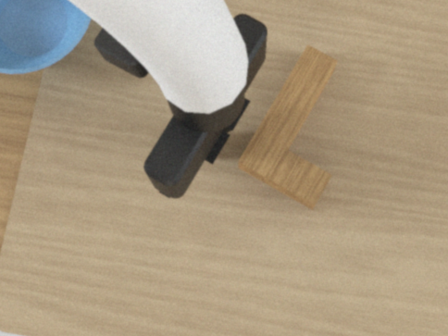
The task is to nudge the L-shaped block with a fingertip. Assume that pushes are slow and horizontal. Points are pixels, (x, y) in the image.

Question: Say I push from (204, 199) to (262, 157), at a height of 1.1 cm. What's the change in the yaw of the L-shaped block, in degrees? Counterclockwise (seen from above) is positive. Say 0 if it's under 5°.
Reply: 0
